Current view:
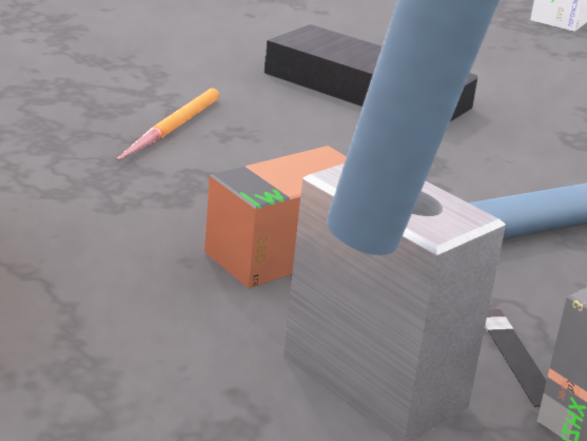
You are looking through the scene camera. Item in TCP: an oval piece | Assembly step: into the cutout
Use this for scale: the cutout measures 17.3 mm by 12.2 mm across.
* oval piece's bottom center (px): [362, 230]
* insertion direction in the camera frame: [-0.10, 0.91, 0.41]
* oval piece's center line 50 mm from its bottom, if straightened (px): [393, 11]
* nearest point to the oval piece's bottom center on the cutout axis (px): [412, 189]
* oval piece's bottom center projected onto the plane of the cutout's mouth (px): [361, 241]

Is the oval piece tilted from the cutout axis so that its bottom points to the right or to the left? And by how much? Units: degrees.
left, 9 deg

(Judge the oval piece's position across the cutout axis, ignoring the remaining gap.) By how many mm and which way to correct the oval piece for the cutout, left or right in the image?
9.8 mm right

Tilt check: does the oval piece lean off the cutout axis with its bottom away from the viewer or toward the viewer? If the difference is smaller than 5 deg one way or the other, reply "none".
away

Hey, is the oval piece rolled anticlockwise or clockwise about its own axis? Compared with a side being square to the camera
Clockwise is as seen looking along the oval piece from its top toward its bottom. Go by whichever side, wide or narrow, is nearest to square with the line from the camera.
clockwise

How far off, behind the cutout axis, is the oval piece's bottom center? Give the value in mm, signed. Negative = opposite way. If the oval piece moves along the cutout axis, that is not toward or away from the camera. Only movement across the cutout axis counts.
-23.7

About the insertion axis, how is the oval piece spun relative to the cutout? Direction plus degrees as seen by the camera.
CCW 26°

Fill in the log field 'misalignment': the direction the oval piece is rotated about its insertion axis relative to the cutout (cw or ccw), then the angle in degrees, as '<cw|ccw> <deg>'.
ccw 26
